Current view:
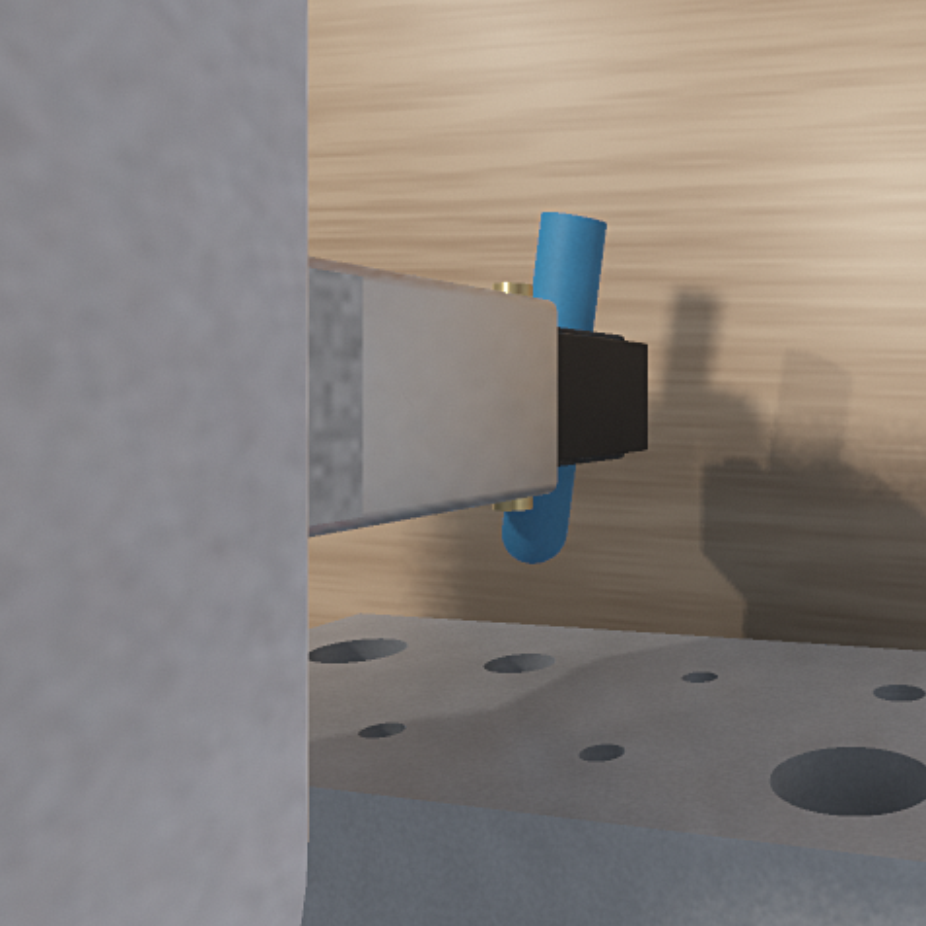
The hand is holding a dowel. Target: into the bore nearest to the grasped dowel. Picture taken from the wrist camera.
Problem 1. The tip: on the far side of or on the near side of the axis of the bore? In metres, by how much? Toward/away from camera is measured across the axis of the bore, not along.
0.0002 m to the far side
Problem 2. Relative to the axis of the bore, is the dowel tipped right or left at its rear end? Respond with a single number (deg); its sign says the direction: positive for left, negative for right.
-7
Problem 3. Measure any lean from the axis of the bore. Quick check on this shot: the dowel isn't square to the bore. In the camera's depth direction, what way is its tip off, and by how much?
Away from the camera, 5°
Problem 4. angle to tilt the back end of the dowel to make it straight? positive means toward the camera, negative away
-5°
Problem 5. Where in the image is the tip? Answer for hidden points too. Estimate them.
[531, 562]
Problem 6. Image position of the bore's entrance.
[520, 663]
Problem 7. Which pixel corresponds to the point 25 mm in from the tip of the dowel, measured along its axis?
[548, 427]
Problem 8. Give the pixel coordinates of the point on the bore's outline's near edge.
[519, 672]
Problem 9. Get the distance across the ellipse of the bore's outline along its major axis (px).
72
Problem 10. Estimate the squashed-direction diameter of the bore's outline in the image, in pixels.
18
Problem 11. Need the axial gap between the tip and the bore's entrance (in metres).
0.0182
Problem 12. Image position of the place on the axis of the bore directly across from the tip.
[520, 563]
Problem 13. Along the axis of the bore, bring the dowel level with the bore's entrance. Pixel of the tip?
[530, 661]
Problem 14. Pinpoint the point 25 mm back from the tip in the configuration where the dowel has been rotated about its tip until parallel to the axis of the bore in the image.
[531, 425]
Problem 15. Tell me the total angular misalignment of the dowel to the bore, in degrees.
8
